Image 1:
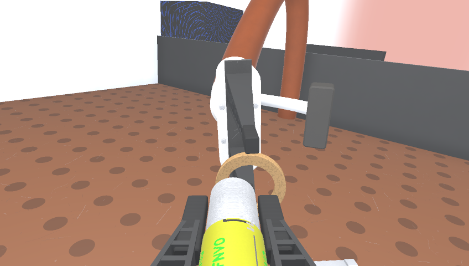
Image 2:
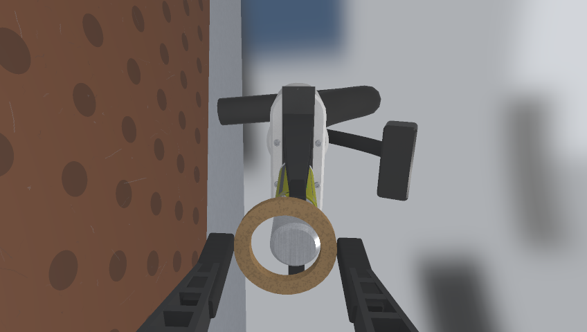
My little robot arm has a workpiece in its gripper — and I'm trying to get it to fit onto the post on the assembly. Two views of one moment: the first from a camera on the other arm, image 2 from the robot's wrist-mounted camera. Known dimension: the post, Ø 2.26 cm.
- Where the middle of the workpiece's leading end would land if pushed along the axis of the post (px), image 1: (251, 200)
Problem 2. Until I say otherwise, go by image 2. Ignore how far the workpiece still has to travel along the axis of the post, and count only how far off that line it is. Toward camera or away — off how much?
9.6 mm toward the camera.
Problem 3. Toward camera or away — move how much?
9.6 mm away from the camera.
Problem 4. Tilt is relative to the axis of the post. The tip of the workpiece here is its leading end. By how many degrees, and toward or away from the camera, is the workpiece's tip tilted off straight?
6 degrees, away from the camera.
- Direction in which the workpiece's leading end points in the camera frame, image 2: [0.04, -0.23, 0.97]
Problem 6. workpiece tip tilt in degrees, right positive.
2
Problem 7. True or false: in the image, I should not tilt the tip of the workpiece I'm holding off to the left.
False
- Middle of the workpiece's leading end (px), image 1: (250, 187)
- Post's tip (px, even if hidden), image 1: (232, 194)
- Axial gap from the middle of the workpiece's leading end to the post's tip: 12.2 mm
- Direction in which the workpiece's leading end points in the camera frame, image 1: [-0.10, 0.32, -0.94]
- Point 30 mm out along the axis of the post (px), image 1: (232, 166)
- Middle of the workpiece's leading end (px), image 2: (285, 243)
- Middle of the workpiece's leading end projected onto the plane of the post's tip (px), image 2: (286, 228)
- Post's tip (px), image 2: (294, 247)
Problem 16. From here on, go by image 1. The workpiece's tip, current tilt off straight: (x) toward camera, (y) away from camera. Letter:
x
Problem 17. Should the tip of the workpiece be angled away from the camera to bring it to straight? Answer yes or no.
yes
